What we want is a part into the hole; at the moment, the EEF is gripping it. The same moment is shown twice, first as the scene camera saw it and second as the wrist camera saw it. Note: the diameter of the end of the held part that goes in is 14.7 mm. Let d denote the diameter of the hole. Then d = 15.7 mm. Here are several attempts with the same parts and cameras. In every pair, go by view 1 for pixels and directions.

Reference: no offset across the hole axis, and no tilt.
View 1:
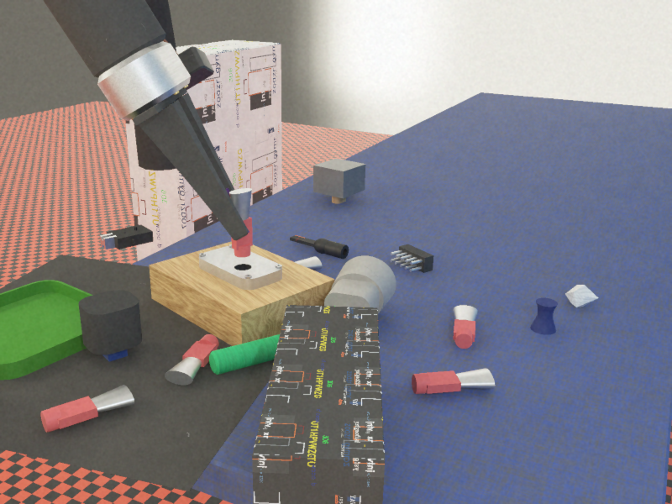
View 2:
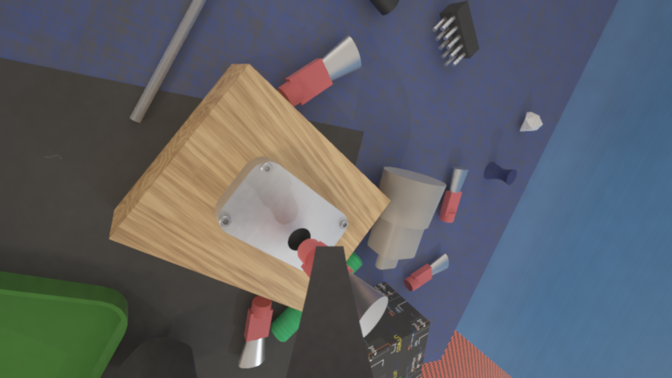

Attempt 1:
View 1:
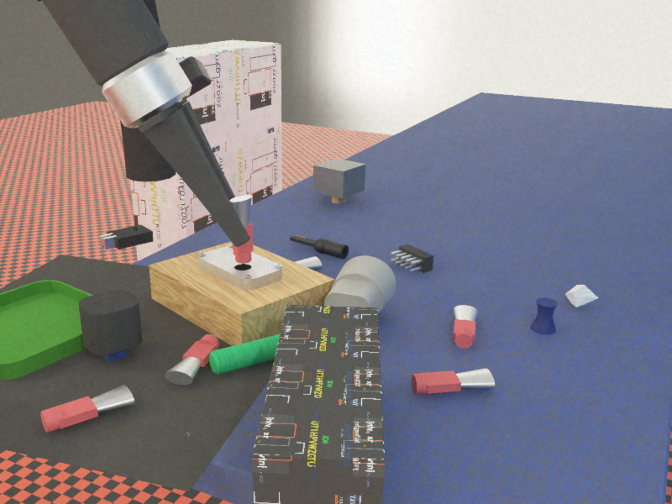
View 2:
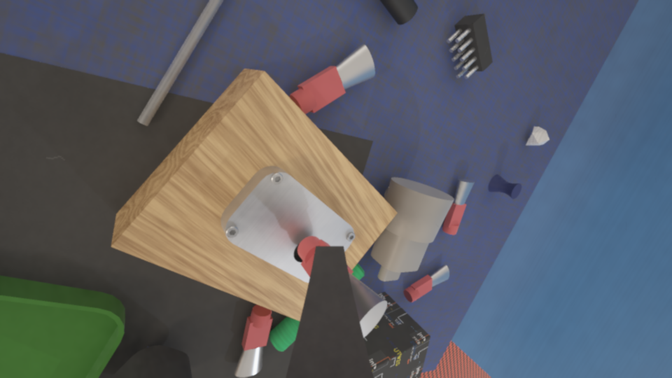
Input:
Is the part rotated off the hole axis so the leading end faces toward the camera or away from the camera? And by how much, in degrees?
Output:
away, 2 deg

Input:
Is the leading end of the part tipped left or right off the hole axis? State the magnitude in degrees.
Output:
right, 1 deg

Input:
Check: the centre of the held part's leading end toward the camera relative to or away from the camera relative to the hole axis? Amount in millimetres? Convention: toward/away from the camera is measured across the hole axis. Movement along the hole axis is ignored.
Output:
away, 5.8 mm
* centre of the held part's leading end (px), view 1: (243, 260)
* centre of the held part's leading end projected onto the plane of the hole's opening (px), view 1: (243, 264)
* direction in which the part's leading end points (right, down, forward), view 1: [-0.01, 0.92, 0.39]
